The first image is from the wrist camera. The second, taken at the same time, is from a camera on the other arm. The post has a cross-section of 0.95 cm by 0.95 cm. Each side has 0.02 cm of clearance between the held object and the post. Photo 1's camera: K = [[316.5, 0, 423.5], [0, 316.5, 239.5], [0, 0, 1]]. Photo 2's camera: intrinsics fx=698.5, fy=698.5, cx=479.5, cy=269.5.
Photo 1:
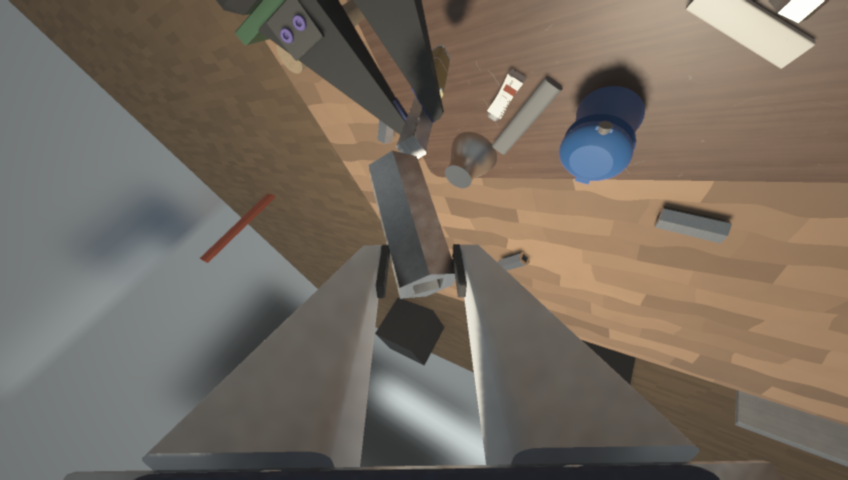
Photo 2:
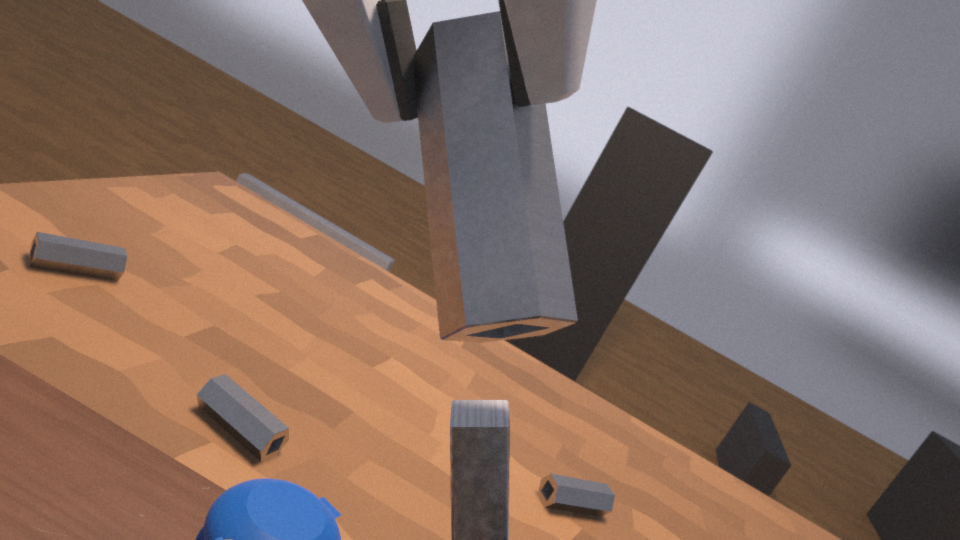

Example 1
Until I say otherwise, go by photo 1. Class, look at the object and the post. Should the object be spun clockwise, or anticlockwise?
anticlockwise

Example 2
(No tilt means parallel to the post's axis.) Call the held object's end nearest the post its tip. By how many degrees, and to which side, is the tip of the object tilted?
27° to the left

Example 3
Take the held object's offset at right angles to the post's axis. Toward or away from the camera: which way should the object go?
Toward the camera

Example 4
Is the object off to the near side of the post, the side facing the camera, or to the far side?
far

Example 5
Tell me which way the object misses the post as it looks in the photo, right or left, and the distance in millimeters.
Left, 4.2 millimeters

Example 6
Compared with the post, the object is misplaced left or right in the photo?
Left

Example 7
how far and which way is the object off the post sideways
4.2 mm left

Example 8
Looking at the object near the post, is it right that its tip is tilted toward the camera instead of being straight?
Yes

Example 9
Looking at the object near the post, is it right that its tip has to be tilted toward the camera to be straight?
No

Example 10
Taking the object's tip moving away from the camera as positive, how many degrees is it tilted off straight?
-13°
